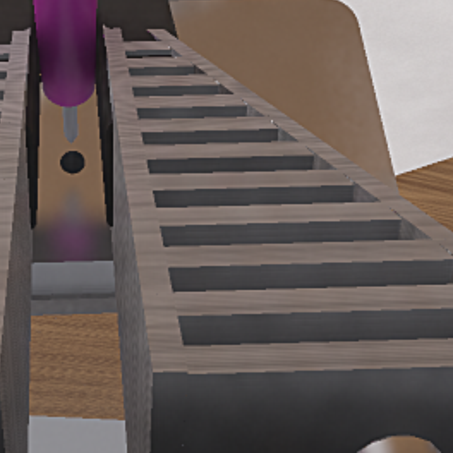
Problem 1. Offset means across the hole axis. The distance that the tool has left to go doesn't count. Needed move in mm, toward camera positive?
-1 mm

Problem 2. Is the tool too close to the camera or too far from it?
Too close
